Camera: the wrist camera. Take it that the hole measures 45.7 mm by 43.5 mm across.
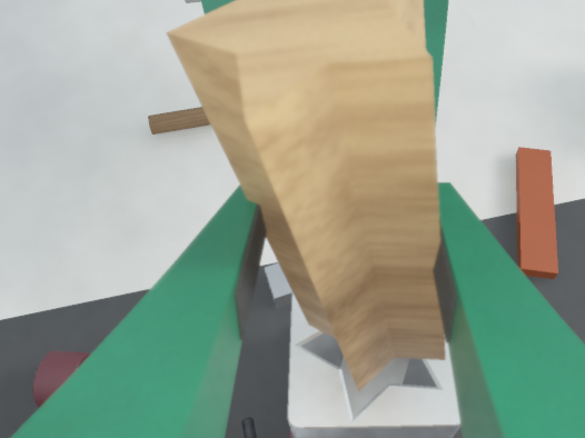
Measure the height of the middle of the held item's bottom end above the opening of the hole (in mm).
18 mm

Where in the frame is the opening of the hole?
[373, 343]

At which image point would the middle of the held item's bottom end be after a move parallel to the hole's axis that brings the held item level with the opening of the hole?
[378, 342]

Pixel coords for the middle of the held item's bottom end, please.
[381, 321]

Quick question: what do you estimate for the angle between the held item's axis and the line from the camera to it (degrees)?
26°

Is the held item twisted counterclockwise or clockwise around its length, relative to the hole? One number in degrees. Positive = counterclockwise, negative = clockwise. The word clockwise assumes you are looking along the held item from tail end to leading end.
-2

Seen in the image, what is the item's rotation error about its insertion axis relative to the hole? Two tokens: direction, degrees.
clockwise 2

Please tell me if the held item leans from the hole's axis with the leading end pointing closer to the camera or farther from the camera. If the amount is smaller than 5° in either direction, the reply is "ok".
ok

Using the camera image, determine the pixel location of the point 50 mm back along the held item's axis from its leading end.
[358, 228]

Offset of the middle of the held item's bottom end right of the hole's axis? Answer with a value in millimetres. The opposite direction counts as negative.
1

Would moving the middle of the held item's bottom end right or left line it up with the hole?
Left

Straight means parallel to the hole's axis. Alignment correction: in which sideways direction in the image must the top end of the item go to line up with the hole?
Right

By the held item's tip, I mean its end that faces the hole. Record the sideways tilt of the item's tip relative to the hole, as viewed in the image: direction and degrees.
Right, 10°

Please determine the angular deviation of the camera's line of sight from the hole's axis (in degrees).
21°
